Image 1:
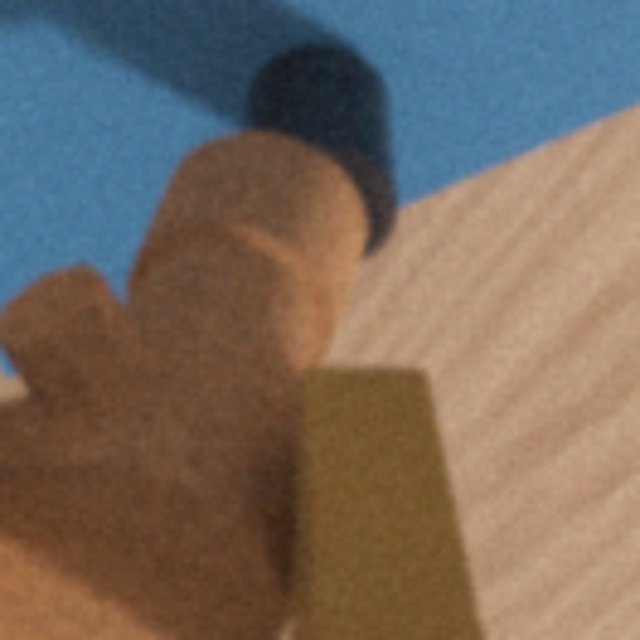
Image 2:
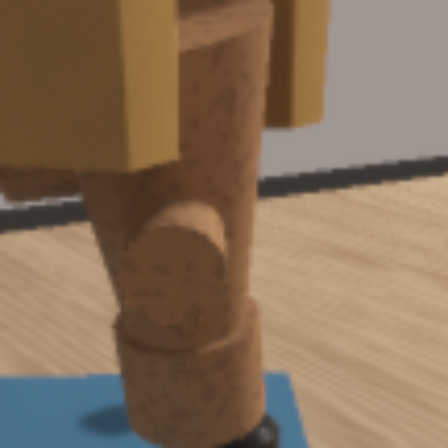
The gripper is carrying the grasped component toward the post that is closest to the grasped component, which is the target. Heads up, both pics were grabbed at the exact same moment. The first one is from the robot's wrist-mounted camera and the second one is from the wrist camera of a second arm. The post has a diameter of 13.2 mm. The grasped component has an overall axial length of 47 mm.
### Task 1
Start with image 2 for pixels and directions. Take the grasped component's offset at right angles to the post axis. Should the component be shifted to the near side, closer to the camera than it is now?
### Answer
No
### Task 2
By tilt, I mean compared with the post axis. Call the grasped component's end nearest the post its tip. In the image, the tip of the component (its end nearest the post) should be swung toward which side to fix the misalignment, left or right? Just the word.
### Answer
left
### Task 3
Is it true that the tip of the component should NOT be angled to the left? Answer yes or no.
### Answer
no
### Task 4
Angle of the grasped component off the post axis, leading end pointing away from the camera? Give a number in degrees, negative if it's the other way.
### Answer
12.4
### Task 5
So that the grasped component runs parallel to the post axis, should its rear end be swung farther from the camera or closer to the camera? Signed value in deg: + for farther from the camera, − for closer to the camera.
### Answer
12.4
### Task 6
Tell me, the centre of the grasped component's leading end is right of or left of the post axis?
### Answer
left
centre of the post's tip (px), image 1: x=323, y=221
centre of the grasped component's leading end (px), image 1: x=265, y=216
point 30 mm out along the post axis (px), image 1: x=334, y=441
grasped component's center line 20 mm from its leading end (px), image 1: x=210, y=359
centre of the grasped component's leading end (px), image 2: x=196, y=410
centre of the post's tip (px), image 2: x=230, y=418
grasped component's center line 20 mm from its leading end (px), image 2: x=179, y=269
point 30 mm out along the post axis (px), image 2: x=231, y=185
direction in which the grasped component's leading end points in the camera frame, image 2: [0.14, 0.79, 0.60]
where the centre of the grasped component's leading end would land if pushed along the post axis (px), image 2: x=196, y=429
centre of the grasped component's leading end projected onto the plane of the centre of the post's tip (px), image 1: x=265, y=199
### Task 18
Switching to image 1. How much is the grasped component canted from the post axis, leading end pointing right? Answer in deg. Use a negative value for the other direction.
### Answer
13.3
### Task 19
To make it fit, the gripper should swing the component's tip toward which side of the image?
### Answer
Left
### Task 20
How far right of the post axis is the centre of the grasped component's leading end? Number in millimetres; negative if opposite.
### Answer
-5.0
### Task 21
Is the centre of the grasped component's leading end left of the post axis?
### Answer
yes
